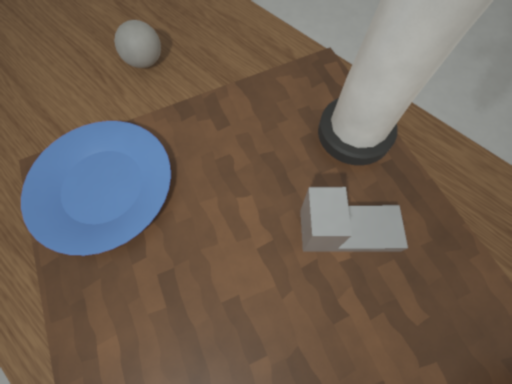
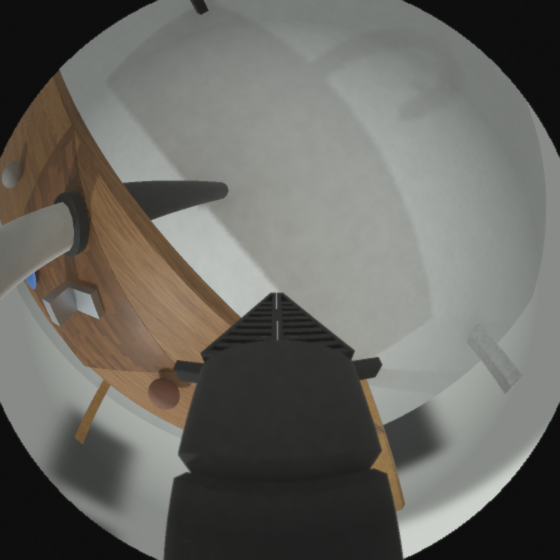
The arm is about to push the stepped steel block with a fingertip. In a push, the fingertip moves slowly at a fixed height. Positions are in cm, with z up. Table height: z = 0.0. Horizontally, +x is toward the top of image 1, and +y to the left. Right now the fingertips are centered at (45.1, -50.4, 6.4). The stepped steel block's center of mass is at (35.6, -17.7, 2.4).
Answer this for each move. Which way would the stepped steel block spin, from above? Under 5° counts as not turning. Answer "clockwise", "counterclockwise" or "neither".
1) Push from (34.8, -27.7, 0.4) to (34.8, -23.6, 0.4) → neither
